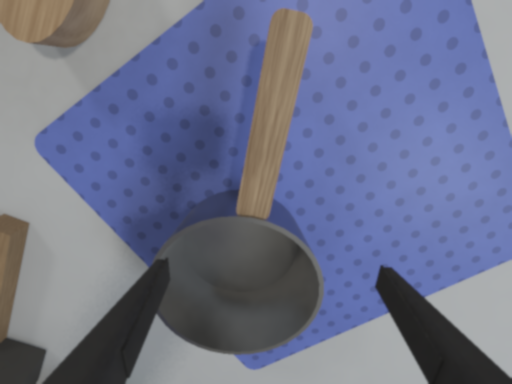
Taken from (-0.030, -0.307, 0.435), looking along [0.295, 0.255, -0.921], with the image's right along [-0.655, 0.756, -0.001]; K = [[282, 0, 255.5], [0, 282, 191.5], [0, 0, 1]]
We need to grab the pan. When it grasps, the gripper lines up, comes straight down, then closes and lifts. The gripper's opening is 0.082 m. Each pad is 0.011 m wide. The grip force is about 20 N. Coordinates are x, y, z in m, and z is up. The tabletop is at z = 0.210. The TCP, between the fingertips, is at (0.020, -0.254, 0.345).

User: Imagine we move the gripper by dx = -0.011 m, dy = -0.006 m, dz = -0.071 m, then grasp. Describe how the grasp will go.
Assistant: The fingers miss it, and close on air.

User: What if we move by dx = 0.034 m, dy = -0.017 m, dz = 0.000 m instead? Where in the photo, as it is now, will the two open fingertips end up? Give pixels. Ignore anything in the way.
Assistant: (87, 297) and (286, 303)

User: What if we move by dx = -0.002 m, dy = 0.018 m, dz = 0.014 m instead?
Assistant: (203, 317) and (428, 325)
